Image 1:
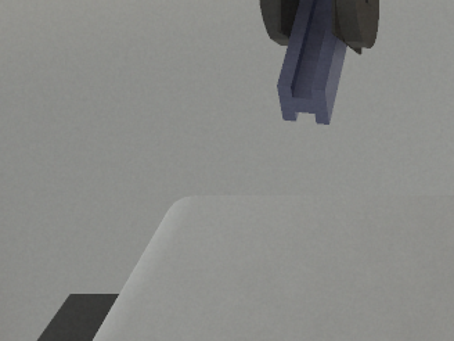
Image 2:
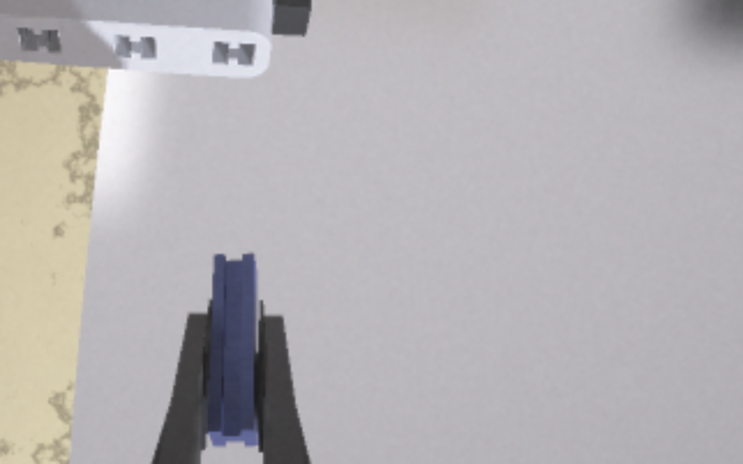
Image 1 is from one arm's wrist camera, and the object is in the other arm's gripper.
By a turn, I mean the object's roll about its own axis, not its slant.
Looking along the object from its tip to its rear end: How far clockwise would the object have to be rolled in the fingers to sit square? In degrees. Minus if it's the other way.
-7

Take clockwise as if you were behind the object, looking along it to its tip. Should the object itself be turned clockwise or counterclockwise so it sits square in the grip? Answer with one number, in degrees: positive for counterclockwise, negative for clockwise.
-7
